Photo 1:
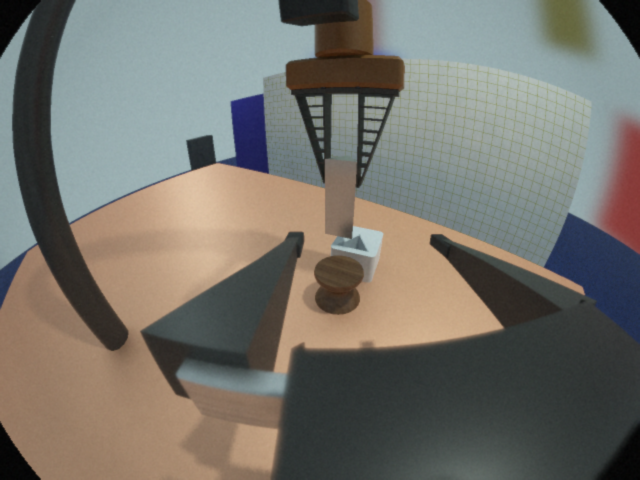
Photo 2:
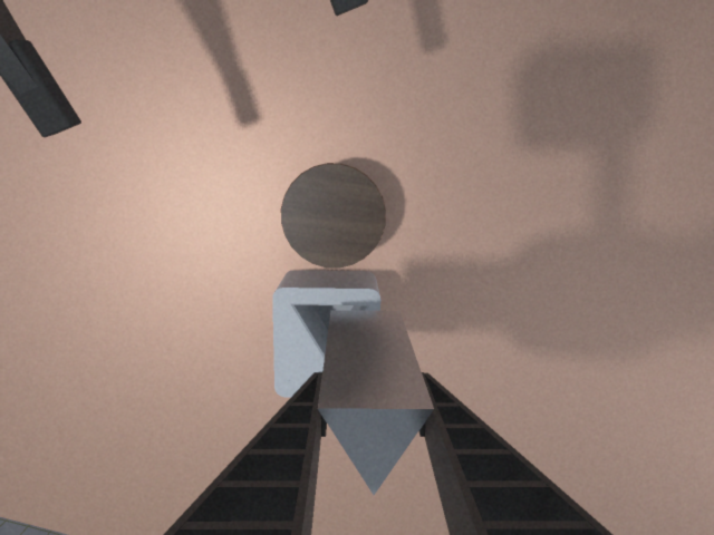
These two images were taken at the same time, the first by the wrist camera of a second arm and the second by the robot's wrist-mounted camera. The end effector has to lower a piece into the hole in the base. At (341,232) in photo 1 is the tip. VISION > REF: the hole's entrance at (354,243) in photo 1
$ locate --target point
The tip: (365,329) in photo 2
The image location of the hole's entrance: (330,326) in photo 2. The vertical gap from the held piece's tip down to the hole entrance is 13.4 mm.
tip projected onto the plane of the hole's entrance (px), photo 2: (364,320)
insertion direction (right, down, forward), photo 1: [0.01, 0.84, 0.54]
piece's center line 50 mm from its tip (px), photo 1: (342,194)
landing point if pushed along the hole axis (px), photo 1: (340,241)
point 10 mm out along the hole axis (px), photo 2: (329,333)
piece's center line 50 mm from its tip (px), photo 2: (369,375)
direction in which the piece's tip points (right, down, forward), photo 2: [-0.01, -0.22, 0.98]
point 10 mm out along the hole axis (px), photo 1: (355,236)
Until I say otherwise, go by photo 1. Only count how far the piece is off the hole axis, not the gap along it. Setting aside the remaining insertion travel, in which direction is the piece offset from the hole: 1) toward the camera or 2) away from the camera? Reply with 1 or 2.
2
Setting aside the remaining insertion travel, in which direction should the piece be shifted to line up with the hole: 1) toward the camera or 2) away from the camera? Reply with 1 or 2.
1
